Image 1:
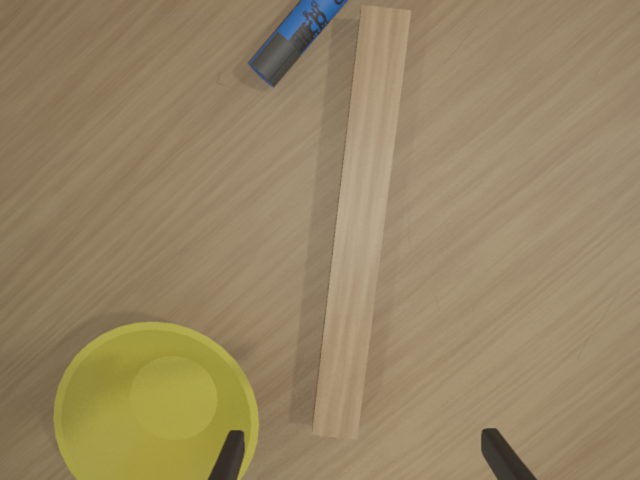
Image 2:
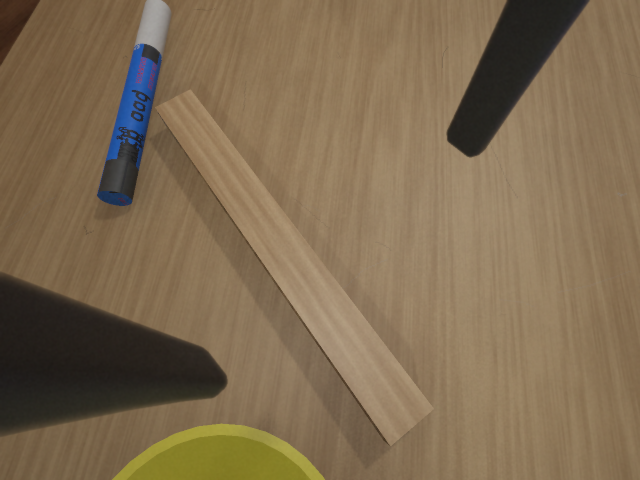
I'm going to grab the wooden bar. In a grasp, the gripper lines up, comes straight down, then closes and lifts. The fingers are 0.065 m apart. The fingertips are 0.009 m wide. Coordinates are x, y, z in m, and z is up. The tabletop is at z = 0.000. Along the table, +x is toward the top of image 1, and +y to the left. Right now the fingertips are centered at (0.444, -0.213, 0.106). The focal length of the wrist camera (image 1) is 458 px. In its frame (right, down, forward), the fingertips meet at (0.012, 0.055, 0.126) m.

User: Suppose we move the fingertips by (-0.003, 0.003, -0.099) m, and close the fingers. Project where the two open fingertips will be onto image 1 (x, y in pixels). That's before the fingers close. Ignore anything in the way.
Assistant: (272, 339) and (404, 338)

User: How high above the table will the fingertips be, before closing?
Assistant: 0.007 m

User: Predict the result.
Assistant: It's held firmly, and lifts cleanly.
